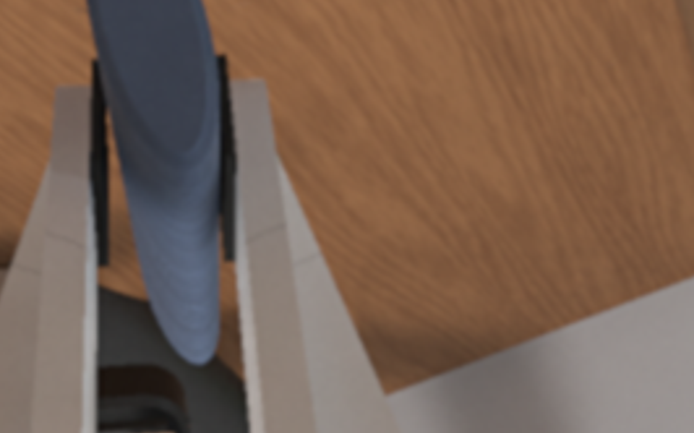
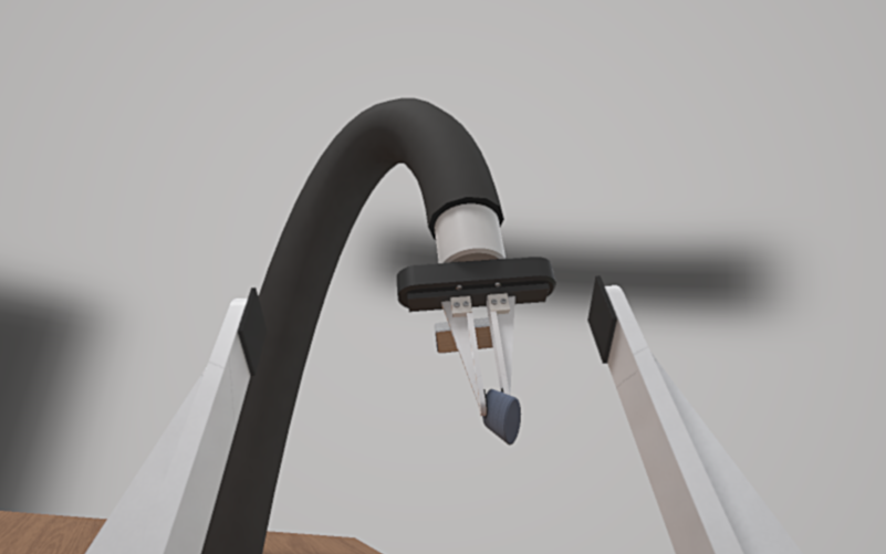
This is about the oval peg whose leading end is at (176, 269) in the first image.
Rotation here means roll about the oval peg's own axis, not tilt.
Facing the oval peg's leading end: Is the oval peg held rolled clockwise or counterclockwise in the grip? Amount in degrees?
12° clockwise
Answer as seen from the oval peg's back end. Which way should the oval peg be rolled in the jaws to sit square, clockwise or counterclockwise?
Clockwise
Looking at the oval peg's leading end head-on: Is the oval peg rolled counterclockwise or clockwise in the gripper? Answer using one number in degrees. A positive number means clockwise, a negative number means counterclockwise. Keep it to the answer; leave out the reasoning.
12
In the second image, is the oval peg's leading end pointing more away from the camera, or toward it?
Toward
